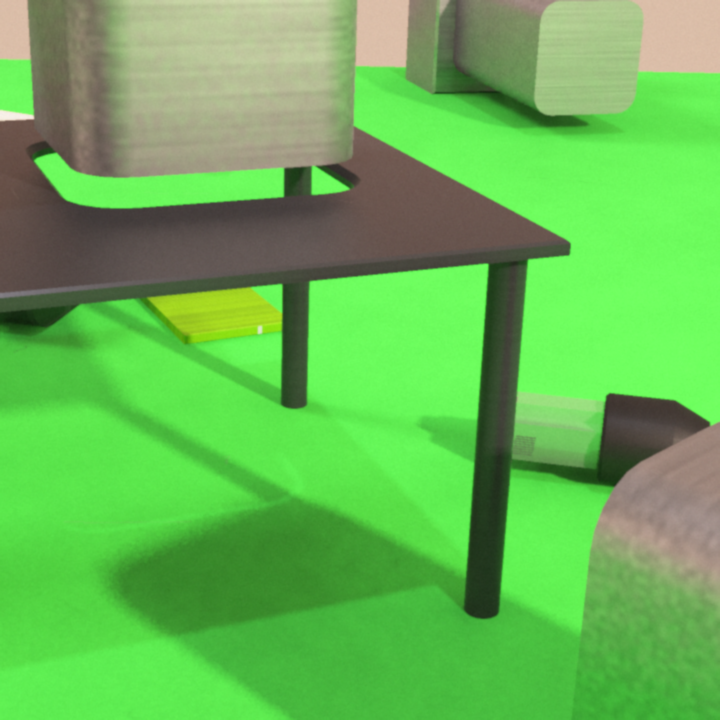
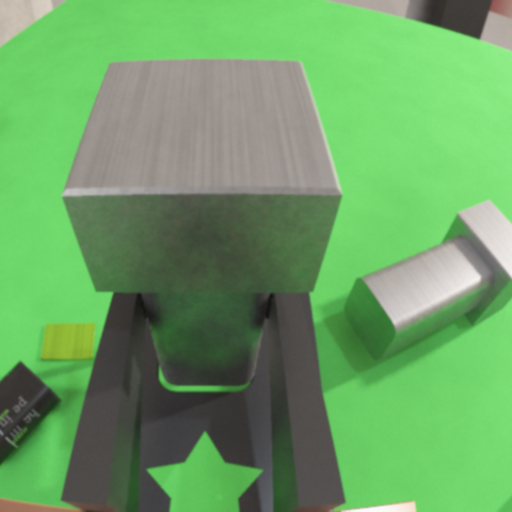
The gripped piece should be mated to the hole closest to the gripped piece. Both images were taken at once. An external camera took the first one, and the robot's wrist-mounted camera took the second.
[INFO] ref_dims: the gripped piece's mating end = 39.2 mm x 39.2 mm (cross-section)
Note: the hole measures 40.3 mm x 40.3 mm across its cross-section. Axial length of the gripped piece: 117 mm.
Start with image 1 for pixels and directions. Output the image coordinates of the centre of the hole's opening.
(188, 163)
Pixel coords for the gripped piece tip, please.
(189, 139)
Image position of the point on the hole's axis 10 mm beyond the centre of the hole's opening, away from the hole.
(187, 94)
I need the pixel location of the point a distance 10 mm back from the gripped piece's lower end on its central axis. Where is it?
(188, 68)
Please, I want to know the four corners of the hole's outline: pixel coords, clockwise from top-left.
(23, 141), (273, 127), (371, 188), (79, 209)
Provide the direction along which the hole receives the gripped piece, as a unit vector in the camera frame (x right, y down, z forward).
[-0.03, 0.93, 0.37]
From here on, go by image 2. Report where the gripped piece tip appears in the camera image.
(208, 344)
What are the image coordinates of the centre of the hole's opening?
(205, 347)
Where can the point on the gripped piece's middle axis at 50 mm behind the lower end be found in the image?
(206, 278)
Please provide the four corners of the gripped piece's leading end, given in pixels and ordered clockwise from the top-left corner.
(165, 306), (251, 306), (255, 385), (160, 385)
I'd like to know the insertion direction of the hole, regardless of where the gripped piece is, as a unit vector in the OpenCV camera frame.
[0.00, 0.62, 0.79]
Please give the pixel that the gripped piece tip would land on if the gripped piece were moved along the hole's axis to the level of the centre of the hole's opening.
(208, 348)
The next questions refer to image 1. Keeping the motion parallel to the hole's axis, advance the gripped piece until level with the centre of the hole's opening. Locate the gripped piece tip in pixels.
(189, 165)
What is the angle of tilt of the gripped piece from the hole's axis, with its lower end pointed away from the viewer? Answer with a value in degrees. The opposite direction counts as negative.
0.0
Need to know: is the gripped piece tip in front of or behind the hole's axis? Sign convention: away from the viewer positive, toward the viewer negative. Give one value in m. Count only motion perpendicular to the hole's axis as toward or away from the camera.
-0.0011
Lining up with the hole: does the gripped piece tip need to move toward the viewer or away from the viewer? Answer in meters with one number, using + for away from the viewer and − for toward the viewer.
0.0011
